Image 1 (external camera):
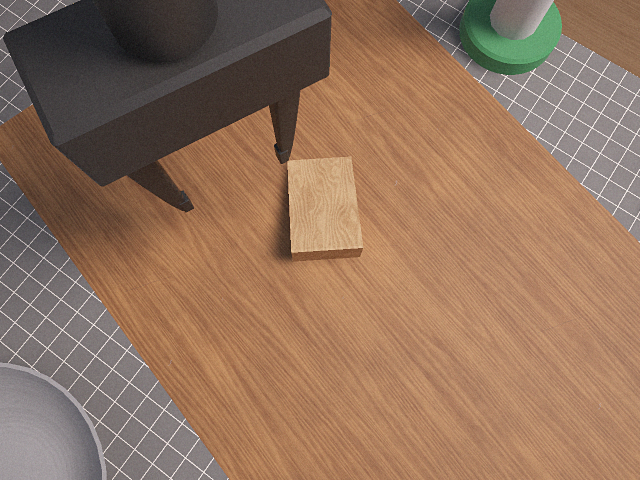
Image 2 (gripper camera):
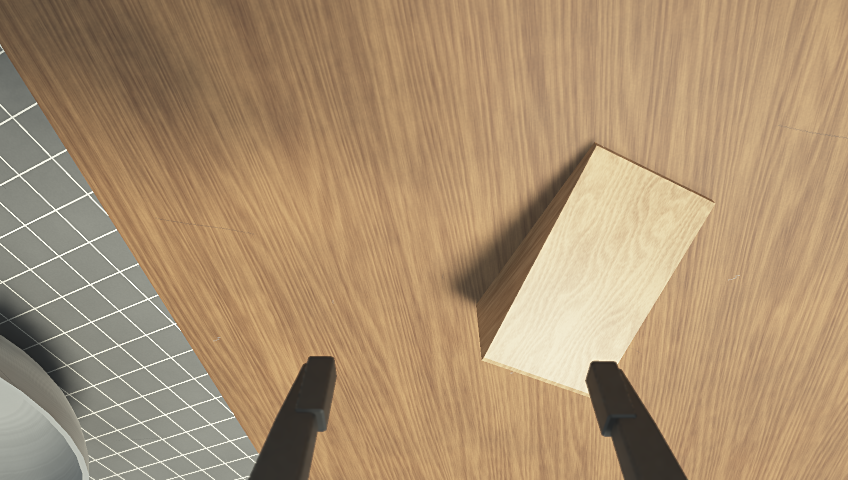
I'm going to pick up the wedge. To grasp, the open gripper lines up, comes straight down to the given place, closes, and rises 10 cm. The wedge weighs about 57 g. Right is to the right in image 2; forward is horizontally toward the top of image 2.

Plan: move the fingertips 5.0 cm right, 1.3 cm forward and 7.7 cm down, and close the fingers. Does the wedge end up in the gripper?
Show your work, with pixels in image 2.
Open fingertips: (496, 186) and (677, 189)
Their height above the table: 0.7 cm
Way in: clear.
The fingers overlap it by 0.3 cm from their tips.
They meet a corner or a slope.
That's too steep for friction to hold.
Answer: No

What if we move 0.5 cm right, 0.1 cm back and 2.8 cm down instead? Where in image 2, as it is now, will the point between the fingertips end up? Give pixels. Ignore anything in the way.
(474, 300)

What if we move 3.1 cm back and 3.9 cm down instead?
(452, 341)
